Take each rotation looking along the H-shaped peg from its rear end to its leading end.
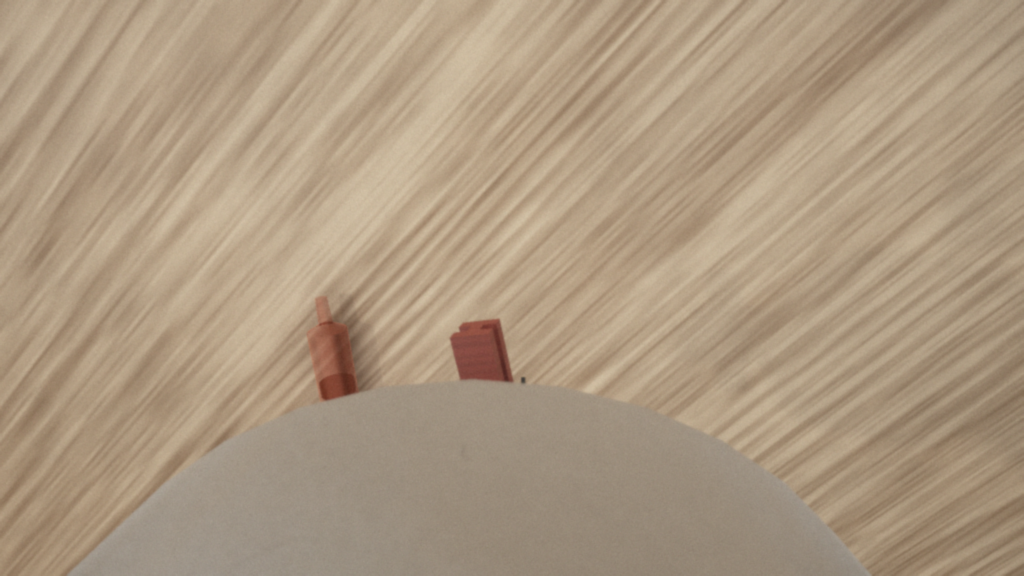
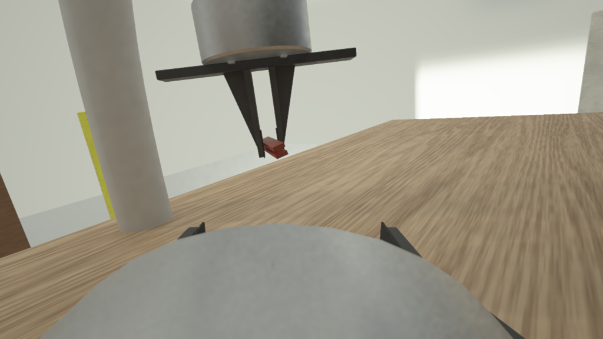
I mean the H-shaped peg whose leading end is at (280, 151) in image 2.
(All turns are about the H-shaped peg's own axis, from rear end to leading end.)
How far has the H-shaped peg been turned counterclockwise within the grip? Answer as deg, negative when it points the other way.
-14
